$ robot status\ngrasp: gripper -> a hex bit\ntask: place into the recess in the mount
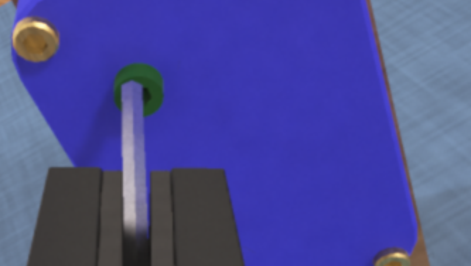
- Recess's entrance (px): (138, 97)
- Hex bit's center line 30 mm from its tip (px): (136, 260)
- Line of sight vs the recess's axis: 36 degrees
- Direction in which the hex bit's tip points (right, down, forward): [-0.03, -0.73, 0.68]
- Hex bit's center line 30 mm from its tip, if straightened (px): (129, 255)
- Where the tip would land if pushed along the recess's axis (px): (131, 84)

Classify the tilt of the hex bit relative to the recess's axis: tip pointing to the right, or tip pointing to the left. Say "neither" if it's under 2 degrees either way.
neither

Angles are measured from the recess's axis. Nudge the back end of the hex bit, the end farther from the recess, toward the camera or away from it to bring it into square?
Toward the camera

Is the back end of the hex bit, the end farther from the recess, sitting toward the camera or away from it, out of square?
Away from it

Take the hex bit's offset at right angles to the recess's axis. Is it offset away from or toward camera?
Toward

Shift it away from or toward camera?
Away

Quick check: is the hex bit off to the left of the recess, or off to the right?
It's off to the left.

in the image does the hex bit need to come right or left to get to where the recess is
right

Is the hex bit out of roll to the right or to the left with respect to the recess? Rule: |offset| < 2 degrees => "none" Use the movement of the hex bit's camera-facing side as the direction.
Right

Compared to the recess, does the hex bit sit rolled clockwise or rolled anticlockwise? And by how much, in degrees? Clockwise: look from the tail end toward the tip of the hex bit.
Clockwise, 23 degrees
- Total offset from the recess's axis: 2 mm
